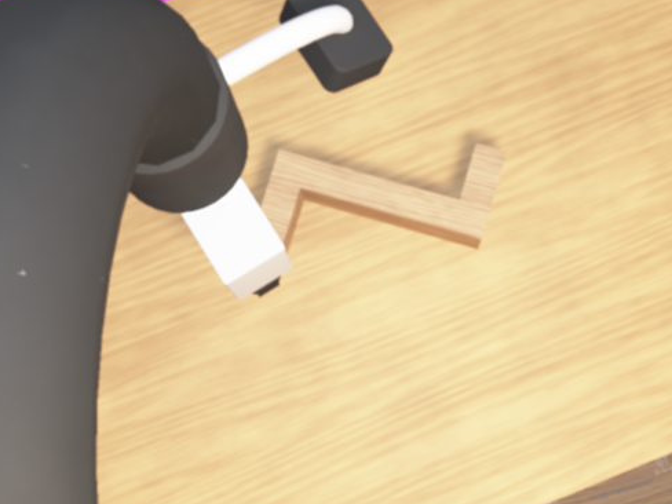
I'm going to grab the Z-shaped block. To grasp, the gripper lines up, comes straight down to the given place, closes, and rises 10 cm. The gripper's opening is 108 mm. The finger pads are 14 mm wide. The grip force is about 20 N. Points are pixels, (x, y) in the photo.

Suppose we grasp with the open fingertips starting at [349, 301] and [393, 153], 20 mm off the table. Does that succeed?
Yes.
